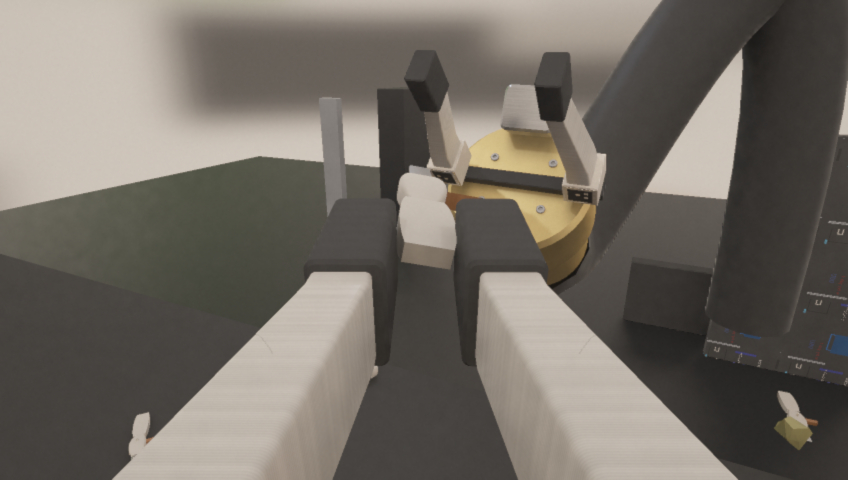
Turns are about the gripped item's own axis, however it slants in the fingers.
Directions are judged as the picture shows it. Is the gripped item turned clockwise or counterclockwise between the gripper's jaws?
Clockwise
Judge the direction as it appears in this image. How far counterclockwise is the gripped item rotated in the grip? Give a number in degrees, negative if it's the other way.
-11
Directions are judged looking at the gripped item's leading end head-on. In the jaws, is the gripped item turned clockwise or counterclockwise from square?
Counterclockwise
